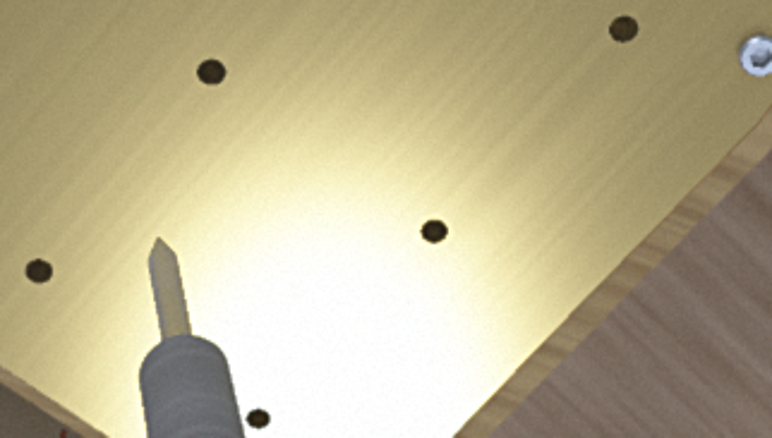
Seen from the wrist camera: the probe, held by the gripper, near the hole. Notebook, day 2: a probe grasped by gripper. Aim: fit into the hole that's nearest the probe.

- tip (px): (158, 238)
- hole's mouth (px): (211, 72)
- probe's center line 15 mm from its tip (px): (177, 339)
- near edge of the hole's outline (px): (212, 58)
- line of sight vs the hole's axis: 25.5°
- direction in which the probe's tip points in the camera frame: [-0.14, -0.30, 0.94]
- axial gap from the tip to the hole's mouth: 0.0331 m
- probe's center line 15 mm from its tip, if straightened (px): (148, 345)
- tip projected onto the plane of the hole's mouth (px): (174, 60)
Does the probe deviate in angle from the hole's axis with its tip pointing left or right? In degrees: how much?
7.9° left
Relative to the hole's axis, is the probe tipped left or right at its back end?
right
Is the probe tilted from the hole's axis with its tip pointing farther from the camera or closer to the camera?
farther
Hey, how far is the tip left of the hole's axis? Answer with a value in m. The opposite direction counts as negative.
+0.0036
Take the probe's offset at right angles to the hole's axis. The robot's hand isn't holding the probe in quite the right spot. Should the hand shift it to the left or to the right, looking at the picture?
It should shift it to the right.
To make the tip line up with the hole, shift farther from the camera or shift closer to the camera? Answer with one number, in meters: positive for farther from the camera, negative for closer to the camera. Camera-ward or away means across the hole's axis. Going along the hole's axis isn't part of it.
+0.0010
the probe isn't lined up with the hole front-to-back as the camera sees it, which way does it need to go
back, away from the camera
